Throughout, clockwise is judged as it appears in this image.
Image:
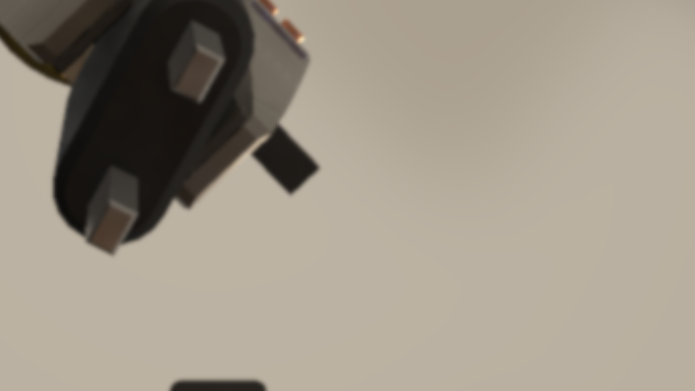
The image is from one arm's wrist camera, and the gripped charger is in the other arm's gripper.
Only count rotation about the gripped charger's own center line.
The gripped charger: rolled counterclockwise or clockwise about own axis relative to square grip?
Counterclockwise
